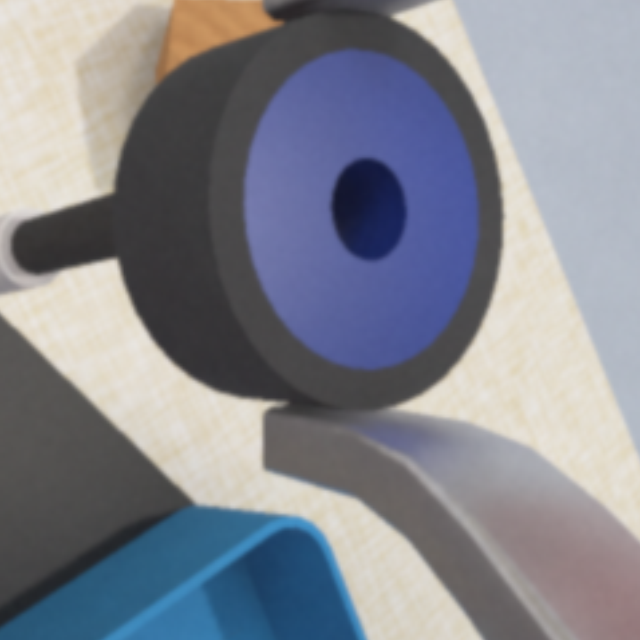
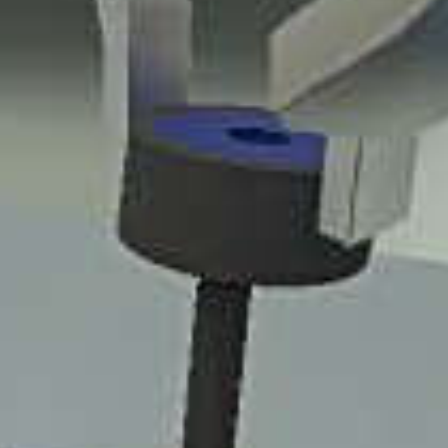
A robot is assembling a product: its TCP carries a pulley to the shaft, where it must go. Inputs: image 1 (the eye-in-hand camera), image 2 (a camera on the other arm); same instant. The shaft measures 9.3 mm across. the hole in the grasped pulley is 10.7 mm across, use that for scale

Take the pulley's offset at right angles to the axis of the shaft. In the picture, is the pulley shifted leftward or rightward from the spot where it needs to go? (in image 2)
It's shifted rightward.

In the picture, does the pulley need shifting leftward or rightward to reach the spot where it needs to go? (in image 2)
It needs shifting leftward.

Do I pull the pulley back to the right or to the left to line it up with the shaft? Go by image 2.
left

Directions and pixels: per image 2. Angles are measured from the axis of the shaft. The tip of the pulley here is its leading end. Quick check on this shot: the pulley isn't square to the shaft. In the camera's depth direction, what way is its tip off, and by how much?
Away from the camera, 3°

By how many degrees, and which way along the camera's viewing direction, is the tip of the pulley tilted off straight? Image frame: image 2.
3° away from the camera

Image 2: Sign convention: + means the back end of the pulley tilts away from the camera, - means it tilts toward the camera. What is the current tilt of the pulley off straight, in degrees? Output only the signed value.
-3

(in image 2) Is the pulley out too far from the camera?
No

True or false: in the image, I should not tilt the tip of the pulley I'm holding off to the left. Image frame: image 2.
True

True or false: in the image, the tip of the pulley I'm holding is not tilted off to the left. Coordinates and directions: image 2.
False
